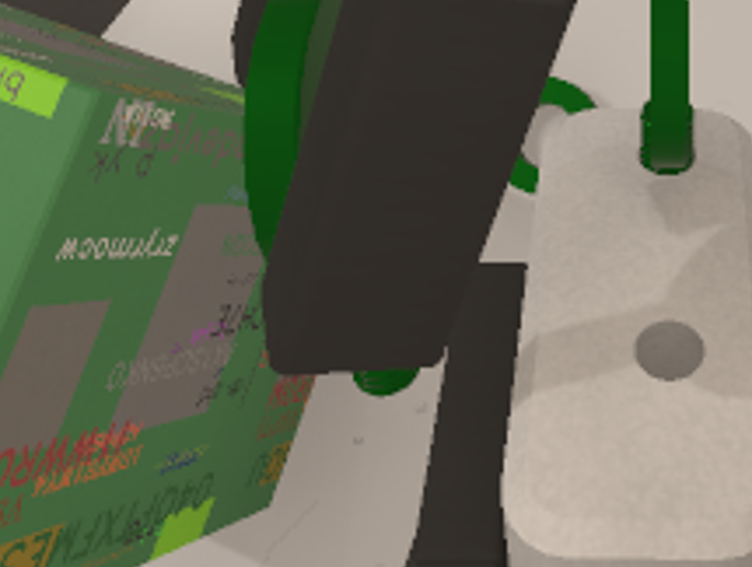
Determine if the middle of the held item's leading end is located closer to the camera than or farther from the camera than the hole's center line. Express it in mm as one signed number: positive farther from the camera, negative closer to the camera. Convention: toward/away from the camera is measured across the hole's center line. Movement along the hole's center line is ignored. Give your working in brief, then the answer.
Leading end at [388, 368], hole at [669, 350]
Gap along the axis ≈ 4.4 mm
Pushed straight in, it lands at [394, 399]
Its miss has a component of 13.5 px closer to the camera
Scale that way ≈ 9.57 px/mm
Offset = 13.5 / 9.57 = 1.4 mm
=> -1.4
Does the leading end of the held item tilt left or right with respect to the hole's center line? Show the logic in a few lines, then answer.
Leading end at [388, 368]
30 mm back along its center line: [320, 106]
If it were straight, that would be at [340, 106]
The difference has a component of 20.4 px left
At about 14.03 px/mm, that's 20.4 / 14.03 = 1.5 mm
Its back end leans asin(1.5 / 30) = 3° that way, so its leading end points right
=> right
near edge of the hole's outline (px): [675, 380]
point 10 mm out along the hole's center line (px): [670, 276]
